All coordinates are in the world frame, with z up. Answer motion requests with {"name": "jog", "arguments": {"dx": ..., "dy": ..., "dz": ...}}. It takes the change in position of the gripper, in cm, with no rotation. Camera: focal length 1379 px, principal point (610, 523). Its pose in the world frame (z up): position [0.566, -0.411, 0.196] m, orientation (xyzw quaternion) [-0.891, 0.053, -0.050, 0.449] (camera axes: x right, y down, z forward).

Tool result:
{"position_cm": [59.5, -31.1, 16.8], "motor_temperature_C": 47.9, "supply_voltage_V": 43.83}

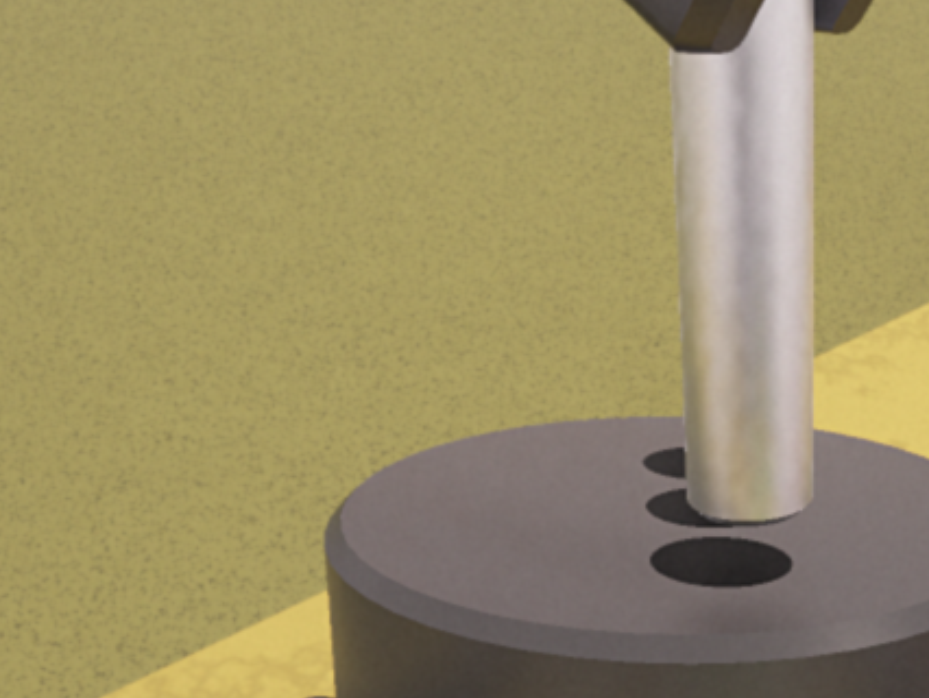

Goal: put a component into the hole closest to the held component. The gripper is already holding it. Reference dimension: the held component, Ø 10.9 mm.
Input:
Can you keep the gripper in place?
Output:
{"name": "jog", "arguments": {"dx": 0.0, "dy": 0.0, "dz": 0.0}}
